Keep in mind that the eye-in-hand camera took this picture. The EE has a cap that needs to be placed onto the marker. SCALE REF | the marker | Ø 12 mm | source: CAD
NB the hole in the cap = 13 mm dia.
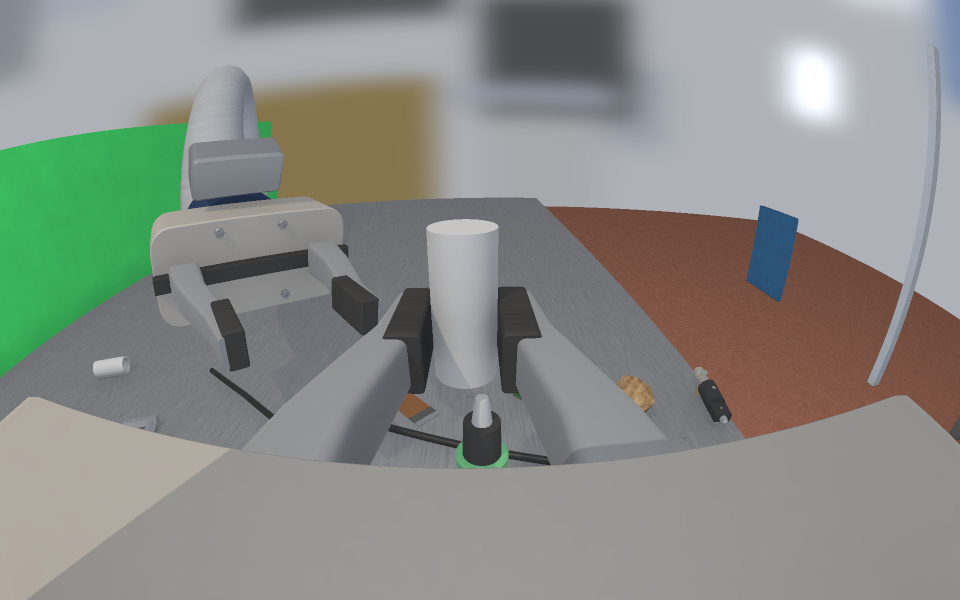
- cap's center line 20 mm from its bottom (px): (464, 304)
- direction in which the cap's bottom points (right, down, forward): [0.02, 0.91, 0.41]
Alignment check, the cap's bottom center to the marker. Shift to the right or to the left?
right
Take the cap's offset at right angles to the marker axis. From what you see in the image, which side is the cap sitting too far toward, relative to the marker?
The left
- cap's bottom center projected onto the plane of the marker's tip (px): (466, 390)
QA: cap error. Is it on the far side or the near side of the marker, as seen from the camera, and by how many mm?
Far side, 3.3 mm
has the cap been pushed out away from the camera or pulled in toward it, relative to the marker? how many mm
pushed out away from the camera, 3.3 mm
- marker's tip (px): (481, 397)
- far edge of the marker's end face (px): (481, 393)
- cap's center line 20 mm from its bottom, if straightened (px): (464, 304)
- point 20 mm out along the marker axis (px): (481, 334)
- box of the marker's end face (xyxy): [475, 393, 488, 402]
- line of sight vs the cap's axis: 56 deg
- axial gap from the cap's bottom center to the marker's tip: 6.6 mm
